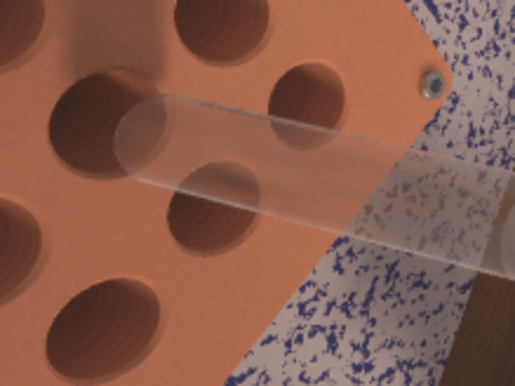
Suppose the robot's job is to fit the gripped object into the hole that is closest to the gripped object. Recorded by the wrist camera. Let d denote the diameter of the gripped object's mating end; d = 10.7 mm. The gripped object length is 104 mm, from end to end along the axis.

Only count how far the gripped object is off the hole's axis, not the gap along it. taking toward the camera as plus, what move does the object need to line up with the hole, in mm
+1 mm
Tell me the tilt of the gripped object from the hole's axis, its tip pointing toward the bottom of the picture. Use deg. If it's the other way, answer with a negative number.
0.0
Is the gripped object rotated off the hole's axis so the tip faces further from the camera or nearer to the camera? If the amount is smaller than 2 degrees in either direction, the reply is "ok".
ok
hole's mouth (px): [114, 123]
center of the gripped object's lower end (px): [159, 137]
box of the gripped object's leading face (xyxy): [113, 96, 201, 177]
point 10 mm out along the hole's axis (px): [179, 139]
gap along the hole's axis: 6 mm
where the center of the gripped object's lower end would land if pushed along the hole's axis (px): [120, 127]
